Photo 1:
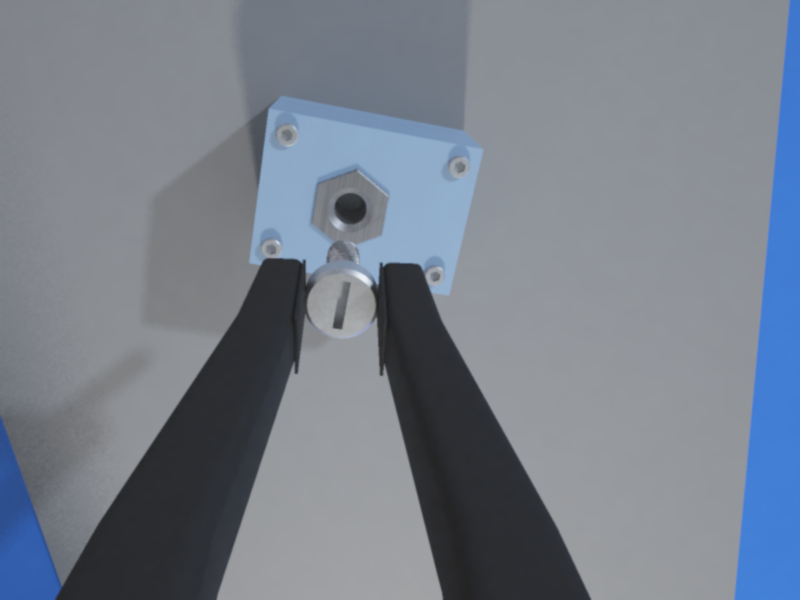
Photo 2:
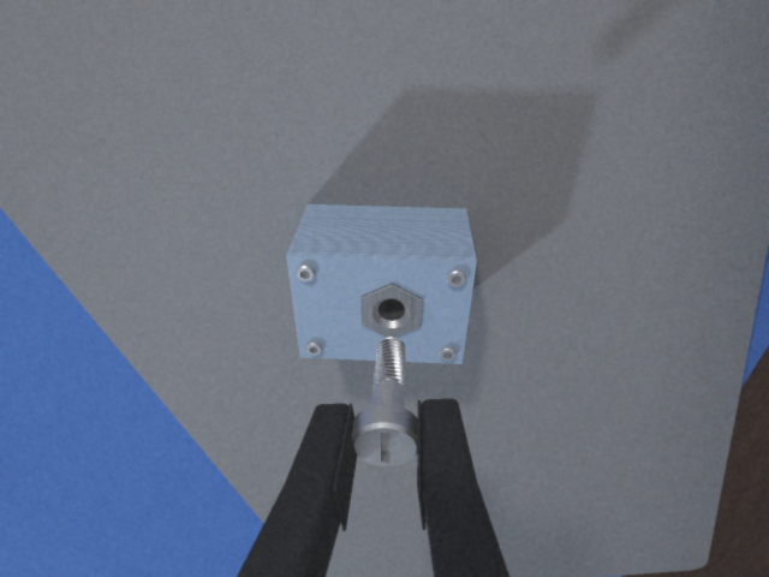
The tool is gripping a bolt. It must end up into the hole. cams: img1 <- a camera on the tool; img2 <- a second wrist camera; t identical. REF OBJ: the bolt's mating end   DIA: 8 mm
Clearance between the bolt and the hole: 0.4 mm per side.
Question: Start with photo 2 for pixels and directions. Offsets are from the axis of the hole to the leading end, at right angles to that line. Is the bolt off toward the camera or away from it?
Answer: toward
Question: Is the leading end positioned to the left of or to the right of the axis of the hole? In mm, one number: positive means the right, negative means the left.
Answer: 0.6
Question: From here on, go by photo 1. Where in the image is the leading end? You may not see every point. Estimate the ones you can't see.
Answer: (343, 254)
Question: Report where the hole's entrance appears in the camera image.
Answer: (350, 210)
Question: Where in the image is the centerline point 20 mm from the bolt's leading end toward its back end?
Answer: (342, 283)
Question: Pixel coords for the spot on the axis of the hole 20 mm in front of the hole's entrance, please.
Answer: (350, 230)
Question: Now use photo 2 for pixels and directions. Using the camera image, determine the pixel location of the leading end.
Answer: (391, 346)
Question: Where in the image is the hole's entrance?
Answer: (391, 313)
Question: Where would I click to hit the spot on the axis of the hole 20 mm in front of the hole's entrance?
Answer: (388, 357)
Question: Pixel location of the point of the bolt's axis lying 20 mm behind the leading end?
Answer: (388, 403)
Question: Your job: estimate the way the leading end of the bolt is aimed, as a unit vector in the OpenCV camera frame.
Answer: [0.05, -0.58, 0.81]
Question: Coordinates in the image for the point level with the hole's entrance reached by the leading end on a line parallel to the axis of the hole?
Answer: (394, 299)
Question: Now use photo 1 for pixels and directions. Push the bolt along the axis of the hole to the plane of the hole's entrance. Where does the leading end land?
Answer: (344, 230)
